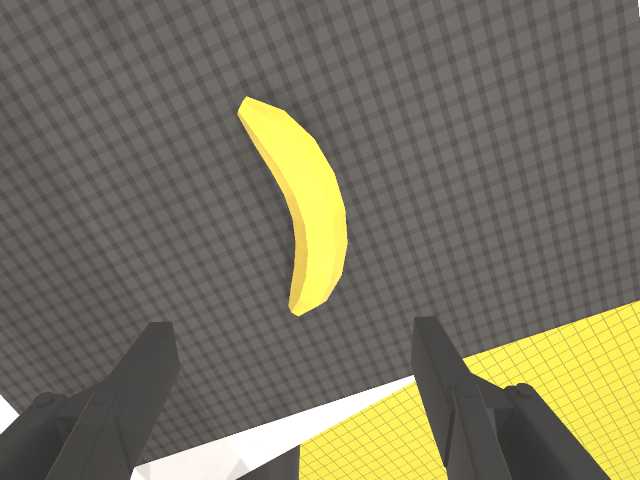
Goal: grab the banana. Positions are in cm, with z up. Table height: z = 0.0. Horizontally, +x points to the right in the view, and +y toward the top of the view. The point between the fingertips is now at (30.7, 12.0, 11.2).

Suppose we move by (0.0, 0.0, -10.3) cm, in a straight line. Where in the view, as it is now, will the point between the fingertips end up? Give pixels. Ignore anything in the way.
(303, 238)

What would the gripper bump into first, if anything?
Nothing

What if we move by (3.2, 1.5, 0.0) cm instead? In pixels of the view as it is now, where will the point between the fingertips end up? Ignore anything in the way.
(384, 309)

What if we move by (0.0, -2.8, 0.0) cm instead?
(296, 403)

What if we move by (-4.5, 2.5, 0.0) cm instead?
(160, 285)

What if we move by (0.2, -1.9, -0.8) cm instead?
(300, 371)

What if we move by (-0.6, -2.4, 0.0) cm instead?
(280, 395)

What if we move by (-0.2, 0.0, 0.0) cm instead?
(288, 344)

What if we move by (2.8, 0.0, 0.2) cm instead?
(372, 346)

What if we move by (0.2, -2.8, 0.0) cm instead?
(300, 402)
